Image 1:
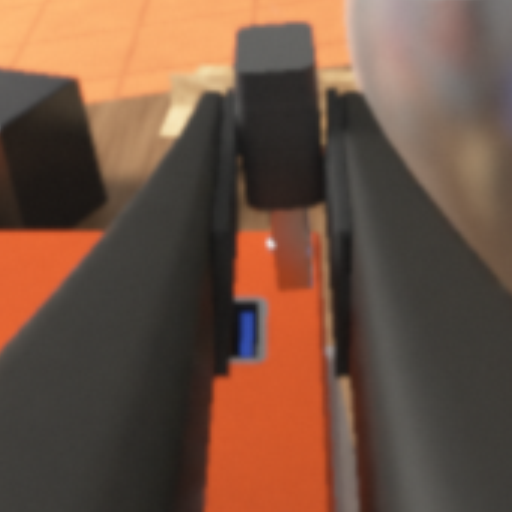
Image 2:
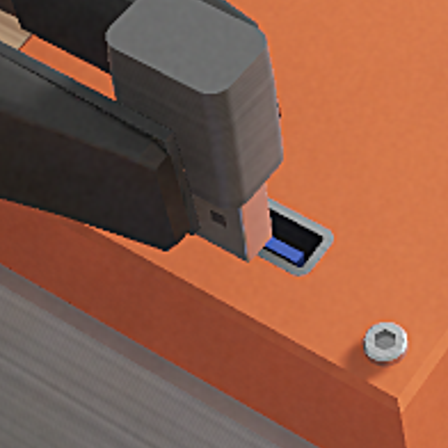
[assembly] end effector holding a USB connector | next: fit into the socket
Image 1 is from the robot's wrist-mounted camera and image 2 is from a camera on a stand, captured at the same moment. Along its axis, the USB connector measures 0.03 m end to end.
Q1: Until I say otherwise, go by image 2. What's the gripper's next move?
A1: Tilt the USB connector's back end 3.4° to the left and 3.5° nearer to the camera, pivoting on its tip. Move the USB connector 5.5 mm to the right and 4.4 mm further from the camera. Then guide it straight in.
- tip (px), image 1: (294, 264)
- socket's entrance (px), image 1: (240, 329)
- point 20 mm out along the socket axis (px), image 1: (238, 192)
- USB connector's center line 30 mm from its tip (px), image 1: (274, 47)
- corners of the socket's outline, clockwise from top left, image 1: (223, 301), (259, 301), (257, 358), (219, 358)
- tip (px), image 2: (216, 226)
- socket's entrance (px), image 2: (268, 229)
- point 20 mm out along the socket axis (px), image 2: (245, 127)
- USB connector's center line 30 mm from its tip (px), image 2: (186, 40)
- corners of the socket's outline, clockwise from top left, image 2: (237, 191), (325, 237), (301, 269), (212, 221)
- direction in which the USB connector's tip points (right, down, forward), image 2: [0.04, 0.67, 0.74]
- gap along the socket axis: 9.8 mm
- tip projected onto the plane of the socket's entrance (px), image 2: (229, 274)
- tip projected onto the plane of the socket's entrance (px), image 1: (294, 330)

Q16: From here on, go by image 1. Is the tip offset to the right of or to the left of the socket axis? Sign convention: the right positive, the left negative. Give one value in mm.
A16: 7.0
